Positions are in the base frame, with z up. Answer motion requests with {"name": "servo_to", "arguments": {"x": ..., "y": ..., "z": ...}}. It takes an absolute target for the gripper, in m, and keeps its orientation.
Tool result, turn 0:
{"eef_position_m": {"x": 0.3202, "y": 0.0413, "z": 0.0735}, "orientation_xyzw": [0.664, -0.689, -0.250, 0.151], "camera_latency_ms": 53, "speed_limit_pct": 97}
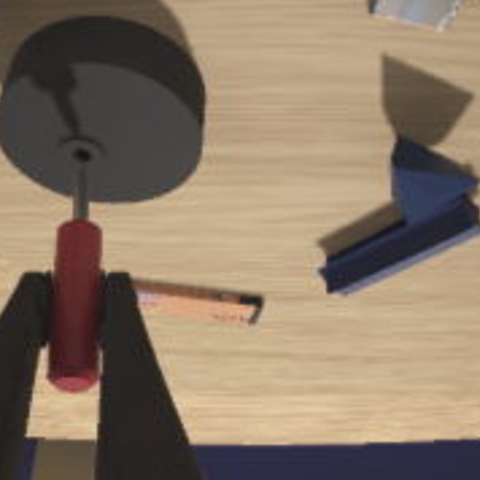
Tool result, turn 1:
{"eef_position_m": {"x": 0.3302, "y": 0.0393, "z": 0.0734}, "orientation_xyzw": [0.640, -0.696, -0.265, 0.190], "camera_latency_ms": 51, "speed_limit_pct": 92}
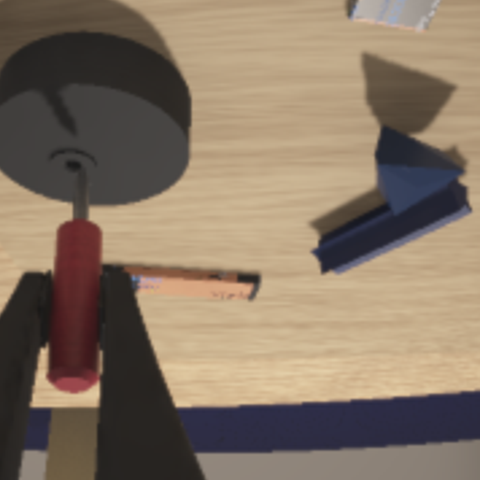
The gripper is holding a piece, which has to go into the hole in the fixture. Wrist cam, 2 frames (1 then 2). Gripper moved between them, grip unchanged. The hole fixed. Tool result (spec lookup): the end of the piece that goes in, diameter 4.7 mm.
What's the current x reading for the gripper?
0.3302
